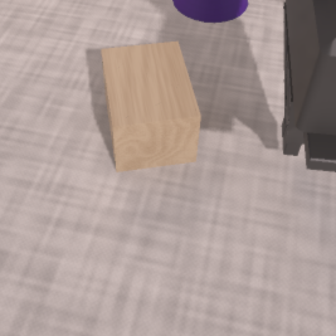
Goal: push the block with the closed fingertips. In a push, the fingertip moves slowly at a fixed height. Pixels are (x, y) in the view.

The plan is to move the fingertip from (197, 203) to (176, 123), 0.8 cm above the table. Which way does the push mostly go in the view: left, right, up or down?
up

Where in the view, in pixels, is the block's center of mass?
(148, 104)

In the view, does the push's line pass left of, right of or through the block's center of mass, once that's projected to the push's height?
Right of it

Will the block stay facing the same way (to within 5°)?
No
